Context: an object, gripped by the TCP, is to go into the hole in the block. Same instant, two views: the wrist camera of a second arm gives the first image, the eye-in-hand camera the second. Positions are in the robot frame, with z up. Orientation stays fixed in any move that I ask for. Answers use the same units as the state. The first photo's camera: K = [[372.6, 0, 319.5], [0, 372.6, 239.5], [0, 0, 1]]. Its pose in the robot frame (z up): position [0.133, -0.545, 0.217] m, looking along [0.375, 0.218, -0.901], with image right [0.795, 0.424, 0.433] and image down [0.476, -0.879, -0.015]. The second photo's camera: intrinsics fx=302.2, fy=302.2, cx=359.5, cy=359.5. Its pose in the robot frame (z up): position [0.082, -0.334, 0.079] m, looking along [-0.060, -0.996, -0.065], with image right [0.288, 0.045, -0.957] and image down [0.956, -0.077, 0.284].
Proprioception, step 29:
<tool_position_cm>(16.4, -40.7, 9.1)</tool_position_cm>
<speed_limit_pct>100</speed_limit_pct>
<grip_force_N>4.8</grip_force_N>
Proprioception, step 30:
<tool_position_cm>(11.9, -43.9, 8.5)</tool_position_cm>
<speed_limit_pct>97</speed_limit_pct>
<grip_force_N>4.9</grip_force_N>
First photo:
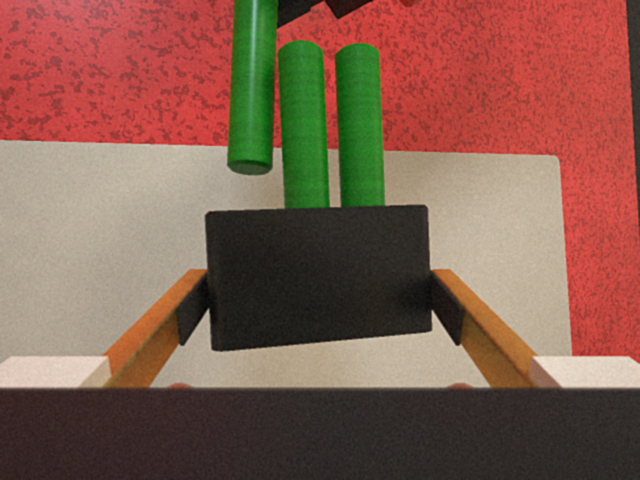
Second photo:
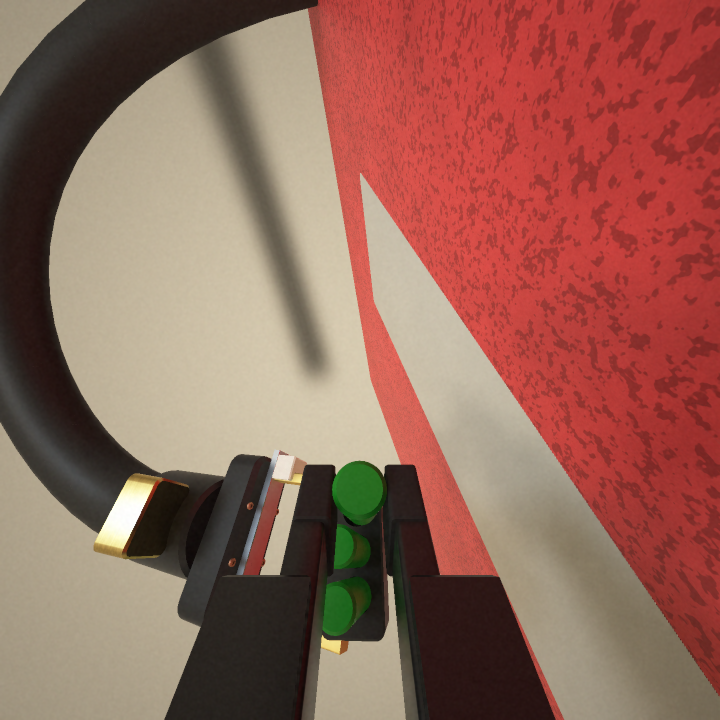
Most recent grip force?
4.9 N
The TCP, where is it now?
(11.9, -43.9, 8.5)
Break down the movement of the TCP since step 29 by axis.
(-4.5, -3.2, -0.6)
